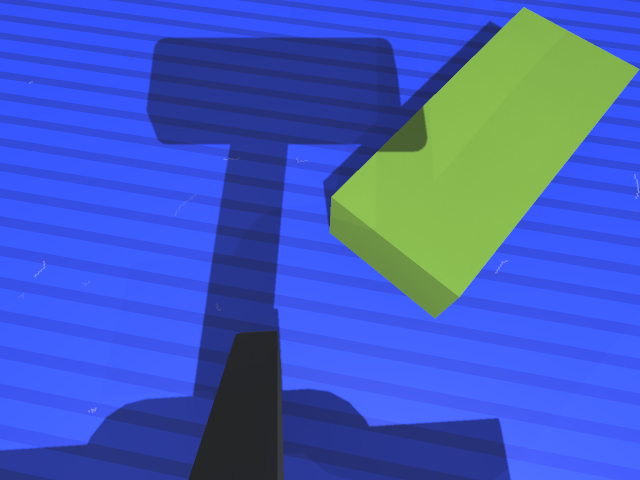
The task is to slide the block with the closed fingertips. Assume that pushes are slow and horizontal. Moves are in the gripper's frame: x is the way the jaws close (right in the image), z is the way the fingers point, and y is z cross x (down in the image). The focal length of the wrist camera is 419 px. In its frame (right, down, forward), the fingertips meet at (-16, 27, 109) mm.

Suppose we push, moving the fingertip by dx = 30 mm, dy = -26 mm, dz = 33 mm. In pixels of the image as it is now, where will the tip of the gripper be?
(359, 196)

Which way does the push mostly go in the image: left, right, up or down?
up

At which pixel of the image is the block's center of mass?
(482, 152)

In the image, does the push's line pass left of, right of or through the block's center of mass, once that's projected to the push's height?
Left of it

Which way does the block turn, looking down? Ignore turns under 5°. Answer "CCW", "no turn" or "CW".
CW

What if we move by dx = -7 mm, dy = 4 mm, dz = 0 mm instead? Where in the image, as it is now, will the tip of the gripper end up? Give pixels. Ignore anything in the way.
(233, 354)

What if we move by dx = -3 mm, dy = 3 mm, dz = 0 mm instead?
(247, 353)

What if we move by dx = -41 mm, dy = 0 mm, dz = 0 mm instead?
(100, 352)
